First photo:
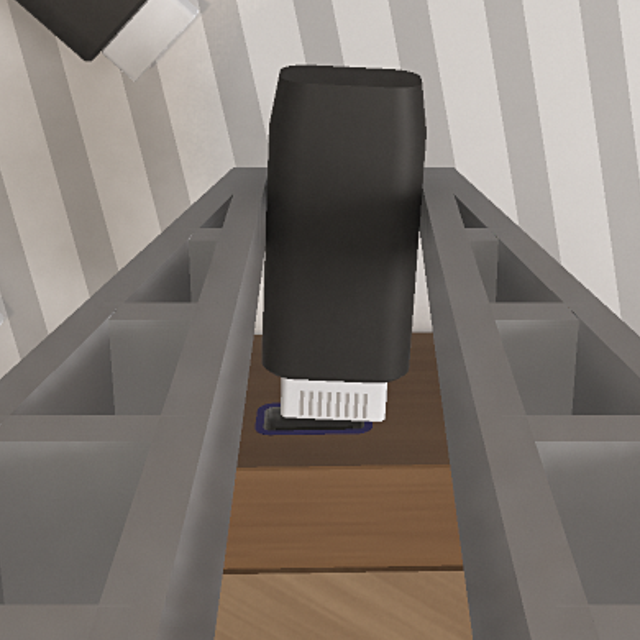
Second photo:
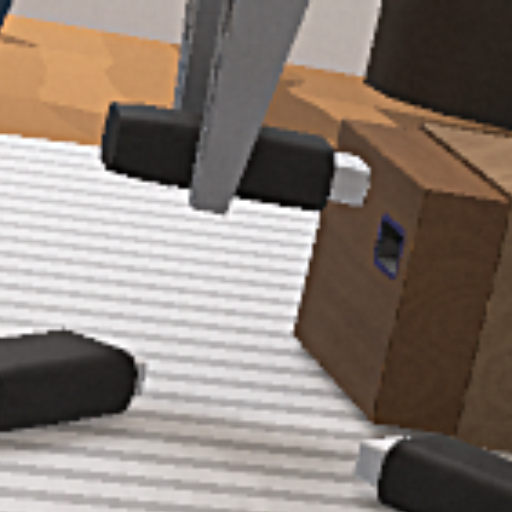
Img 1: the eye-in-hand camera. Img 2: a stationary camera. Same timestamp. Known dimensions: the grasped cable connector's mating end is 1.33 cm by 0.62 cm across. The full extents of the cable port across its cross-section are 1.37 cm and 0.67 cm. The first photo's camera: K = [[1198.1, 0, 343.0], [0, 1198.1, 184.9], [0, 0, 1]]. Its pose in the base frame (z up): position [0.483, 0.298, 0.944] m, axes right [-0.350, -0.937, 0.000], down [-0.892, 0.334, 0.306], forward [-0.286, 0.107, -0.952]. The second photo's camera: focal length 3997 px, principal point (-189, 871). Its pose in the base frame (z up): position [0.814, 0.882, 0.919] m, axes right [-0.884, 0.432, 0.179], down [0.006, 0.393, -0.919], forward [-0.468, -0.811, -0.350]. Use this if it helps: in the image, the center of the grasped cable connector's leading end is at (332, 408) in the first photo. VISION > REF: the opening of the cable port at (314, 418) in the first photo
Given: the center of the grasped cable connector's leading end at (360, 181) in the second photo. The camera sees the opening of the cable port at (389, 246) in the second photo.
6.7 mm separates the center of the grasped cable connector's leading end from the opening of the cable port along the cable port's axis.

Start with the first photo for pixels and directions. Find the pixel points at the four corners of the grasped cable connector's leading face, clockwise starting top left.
(282, 394), (383, 399), (385, 423), (280, 418)
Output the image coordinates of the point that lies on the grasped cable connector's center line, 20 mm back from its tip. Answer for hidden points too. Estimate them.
(340, 264)
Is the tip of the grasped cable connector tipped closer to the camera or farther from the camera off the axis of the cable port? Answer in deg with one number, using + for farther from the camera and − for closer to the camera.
0
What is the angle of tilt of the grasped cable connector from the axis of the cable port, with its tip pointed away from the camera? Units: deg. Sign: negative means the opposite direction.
0
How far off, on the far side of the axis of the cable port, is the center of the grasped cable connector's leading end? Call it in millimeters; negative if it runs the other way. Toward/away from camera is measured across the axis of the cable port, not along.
-10
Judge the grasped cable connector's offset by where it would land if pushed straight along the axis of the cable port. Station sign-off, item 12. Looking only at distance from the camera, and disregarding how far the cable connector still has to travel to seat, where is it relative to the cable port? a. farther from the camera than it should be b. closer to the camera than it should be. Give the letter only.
b
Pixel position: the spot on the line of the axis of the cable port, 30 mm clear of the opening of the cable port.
(308, 212)
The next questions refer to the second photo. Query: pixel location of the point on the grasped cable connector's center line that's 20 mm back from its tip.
(246, 160)
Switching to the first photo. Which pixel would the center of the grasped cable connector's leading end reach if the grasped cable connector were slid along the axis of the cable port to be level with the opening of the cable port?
(333, 454)
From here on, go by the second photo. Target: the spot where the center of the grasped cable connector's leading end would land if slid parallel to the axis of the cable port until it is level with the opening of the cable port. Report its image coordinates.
(398, 187)
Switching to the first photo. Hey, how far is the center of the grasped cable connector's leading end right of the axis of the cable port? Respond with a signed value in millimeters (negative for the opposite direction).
3
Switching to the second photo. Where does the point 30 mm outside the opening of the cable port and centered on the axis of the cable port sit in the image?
(220, 219)
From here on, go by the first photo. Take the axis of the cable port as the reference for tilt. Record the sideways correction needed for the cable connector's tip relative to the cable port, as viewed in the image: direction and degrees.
Right, 4°
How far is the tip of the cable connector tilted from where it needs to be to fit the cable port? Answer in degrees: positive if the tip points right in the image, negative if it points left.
-4°
